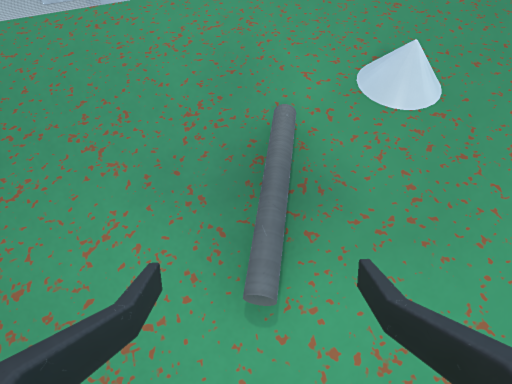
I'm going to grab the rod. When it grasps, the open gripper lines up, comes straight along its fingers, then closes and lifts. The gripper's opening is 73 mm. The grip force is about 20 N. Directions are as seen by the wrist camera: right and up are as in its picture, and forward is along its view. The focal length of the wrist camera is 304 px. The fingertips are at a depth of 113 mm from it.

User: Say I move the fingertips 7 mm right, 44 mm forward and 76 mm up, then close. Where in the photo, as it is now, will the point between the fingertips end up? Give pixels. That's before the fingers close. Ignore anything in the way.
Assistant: (271, 104)

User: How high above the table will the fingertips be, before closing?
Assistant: 60 mm

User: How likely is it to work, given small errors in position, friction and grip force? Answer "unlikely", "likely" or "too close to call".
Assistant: unlikely

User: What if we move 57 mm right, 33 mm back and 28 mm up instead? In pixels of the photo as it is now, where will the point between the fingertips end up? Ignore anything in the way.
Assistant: (479, 202)

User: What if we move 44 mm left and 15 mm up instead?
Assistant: (139, 235)
